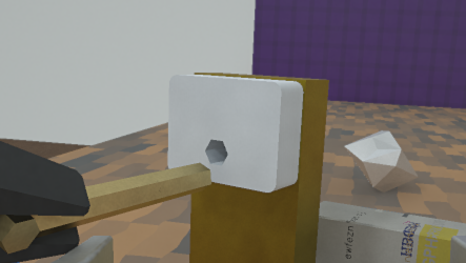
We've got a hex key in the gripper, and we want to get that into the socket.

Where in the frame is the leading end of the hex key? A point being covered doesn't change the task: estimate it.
[202, 176]
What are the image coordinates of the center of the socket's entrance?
[216, 152]
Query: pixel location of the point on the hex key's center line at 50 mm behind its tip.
[79, 206]
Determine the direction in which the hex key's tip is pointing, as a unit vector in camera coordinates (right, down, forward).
[0.54, -0.14, 0.83]
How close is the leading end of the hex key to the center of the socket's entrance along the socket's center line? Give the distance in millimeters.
6.1 mm
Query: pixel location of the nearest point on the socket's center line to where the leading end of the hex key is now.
[205, 154]
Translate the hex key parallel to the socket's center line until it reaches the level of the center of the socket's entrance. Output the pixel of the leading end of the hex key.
[213, 173]
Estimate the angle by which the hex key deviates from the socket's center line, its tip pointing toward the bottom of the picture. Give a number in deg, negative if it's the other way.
0.0
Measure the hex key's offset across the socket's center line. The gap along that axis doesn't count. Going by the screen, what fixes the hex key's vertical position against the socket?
Bring it higher
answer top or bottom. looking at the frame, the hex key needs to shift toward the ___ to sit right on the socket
top
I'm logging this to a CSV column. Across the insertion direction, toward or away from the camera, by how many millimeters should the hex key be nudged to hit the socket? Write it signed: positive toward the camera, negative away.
3.3
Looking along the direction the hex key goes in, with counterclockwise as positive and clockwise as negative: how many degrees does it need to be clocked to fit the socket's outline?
22.5°
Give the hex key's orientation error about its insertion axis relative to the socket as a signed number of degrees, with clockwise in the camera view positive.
22.5°
